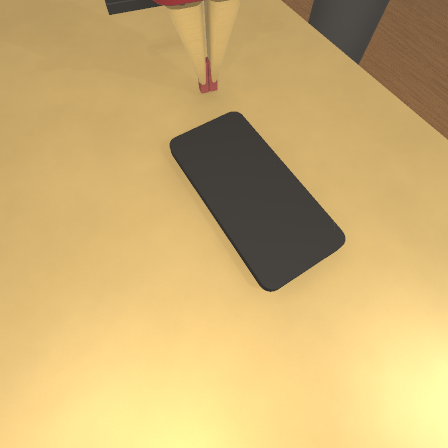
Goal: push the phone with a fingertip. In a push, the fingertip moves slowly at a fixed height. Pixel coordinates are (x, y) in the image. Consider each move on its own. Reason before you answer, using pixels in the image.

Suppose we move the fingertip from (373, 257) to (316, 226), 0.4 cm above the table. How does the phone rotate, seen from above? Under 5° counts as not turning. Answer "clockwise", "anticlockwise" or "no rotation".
Center of mass: (249, 189)
The line of the push goes through the center of mass.
That leaves almost no lever to turn it.
Answer: no rotation

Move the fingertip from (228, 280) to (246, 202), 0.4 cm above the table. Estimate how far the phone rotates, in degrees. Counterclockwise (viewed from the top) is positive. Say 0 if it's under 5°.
Center of mass: (249, 189)
The line of the push goes through the center of mass.
The fingertip meets that side 45° from head-on, so it slides along it, and the force ends up right of the center of mass.
That turns it counterclockwise.
Answer: 13

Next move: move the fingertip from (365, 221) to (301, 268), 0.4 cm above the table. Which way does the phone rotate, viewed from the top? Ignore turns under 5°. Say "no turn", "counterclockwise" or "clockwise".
Center of mass: (249, 189)
Looking along the push, its line passes 6.6 cm left of the center of mass.
Pushing on the left turns it clockwise.
Answer: clockwise

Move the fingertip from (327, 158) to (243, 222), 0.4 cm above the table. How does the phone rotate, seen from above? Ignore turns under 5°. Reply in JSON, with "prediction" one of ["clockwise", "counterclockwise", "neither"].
Center of mass: (249, 189)
Looking along the push, its line passes 1.7 cm left of the center of mass.
Pushing on the left turns it clockwise.
Answer: {"prediction": "clockwise"}

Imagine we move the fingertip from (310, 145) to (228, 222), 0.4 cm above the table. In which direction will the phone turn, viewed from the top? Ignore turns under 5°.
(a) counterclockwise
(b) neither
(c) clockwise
Center of mass: (249, 189)
Looking along the push, its line passes 0.7 cm left of the center of mass.
Pushing on the left turns it clockwise.
Answer: c

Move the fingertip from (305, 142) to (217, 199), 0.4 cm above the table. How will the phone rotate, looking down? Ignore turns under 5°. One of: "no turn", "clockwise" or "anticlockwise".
Center of mass: (249, 189)
Looking along the push, its line passes 0.8 cm right of the center of mass.
Pushing on the right turns it counterclockwise.
Answer: anticlockwise
